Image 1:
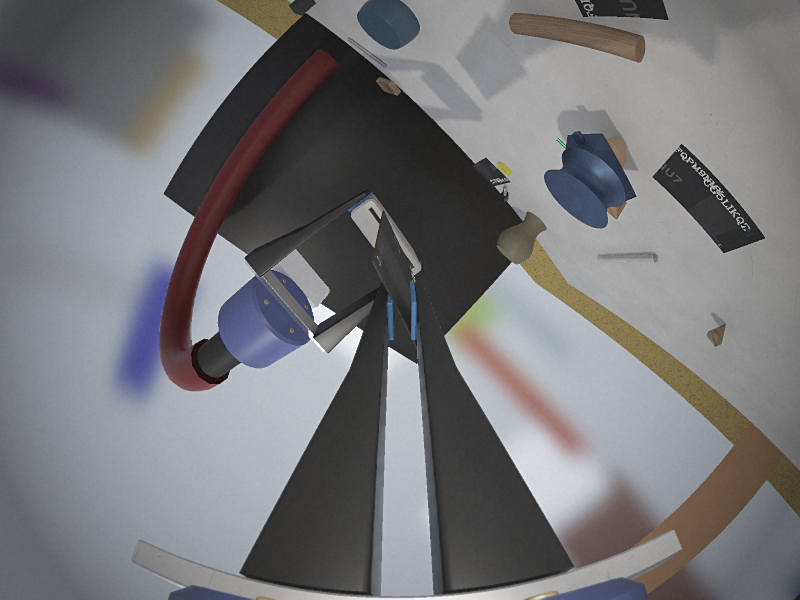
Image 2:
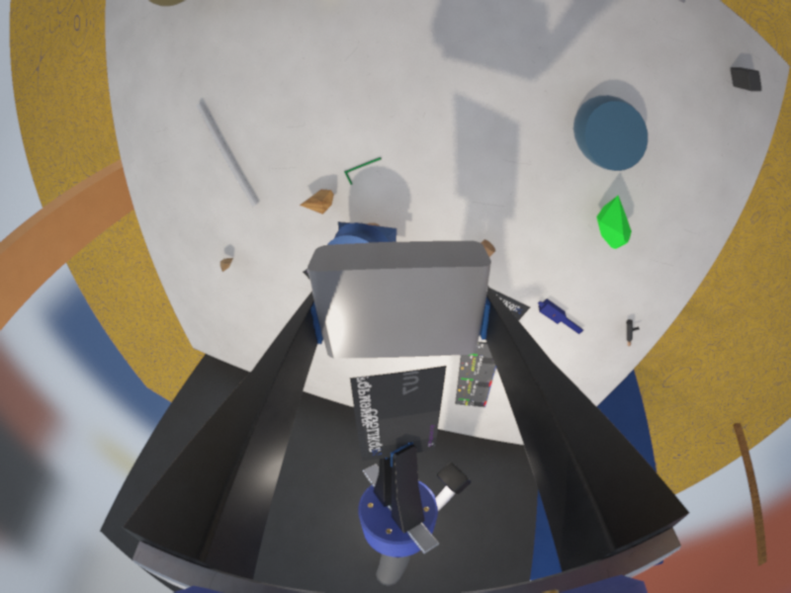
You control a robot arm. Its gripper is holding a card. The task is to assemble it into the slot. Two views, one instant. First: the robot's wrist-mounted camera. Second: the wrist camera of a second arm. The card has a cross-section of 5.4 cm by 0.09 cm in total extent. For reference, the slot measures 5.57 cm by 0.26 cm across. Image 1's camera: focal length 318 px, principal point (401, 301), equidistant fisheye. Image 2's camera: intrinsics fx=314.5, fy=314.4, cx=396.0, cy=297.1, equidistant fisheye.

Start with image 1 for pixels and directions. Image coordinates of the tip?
(400, 247)

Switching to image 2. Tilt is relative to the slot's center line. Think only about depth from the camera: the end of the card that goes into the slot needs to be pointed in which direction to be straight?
Toward the camera

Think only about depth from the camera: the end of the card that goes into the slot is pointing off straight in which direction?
Away from the camera

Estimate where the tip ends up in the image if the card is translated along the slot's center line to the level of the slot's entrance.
(397, 331)

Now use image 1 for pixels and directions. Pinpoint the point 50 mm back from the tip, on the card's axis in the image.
(401, 280)

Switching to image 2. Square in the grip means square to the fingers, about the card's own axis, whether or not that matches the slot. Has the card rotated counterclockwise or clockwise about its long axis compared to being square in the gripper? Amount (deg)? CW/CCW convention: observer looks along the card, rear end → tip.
counterclockwise, 22.5 degrees

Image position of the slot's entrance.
(401, 336)

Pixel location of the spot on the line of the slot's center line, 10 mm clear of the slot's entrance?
(401, 351)

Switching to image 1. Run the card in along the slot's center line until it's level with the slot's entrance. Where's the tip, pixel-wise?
(397, 238)

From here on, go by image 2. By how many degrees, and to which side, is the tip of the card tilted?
1.7° to the right

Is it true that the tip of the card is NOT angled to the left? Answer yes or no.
yes

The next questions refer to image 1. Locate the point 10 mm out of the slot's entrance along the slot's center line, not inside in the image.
(393, 242)

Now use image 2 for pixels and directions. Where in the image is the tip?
(399, 372)

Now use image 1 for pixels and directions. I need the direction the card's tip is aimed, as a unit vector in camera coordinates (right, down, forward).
[-0.01, -0.48, 0.88]

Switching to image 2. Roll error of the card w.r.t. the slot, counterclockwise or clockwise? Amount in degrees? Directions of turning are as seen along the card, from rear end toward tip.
clockwise, 10.4 degrees

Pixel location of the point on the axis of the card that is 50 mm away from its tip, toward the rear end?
(398, 427)

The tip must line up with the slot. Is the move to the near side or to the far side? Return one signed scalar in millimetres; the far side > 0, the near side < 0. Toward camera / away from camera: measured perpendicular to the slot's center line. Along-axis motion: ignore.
-3.4

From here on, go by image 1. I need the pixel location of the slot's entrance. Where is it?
(392, 238)

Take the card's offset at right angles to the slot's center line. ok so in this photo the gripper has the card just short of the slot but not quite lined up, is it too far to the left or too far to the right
too far to the right

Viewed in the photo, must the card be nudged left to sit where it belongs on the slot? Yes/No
Yes
